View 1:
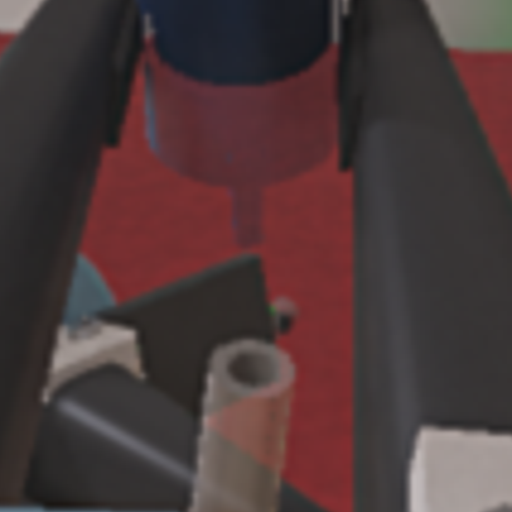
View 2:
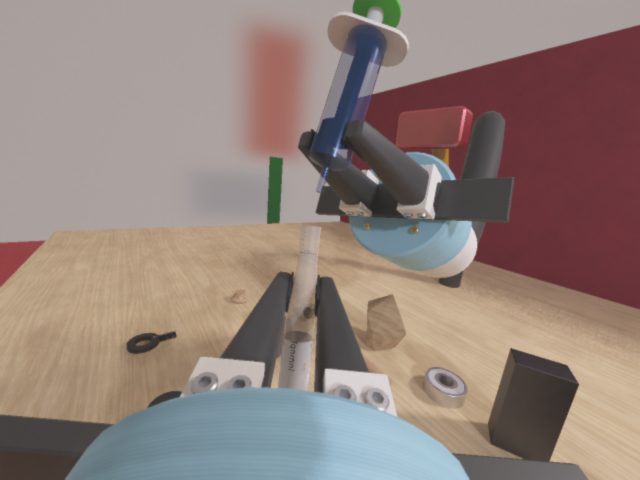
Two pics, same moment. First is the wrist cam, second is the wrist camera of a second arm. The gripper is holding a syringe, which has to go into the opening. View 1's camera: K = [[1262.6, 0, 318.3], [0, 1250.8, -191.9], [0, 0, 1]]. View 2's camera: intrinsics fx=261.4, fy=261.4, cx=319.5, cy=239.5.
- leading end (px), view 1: [248, 238]
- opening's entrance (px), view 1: [252, 368]
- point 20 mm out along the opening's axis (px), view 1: [272, 208]
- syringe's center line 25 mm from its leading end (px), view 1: [242, 41]
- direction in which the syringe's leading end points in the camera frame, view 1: [0.00, 0.92, 0.39]
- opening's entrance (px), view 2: [311, 225]
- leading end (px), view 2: [318, 192]
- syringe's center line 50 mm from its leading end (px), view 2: [350, 92]
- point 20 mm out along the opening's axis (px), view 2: [316, 184]
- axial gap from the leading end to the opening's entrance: 16 mm
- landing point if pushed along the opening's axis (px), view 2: [314, 226]
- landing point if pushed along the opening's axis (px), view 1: [232, 366]
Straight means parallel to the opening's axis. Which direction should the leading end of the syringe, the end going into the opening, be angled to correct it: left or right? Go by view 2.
right
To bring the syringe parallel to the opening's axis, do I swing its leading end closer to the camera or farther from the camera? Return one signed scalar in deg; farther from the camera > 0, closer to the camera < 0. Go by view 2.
2
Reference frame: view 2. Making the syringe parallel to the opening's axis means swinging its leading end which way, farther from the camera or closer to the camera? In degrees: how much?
farther, 2°
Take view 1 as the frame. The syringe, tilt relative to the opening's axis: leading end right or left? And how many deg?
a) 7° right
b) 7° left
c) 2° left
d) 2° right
a
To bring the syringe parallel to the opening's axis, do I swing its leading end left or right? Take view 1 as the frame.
left
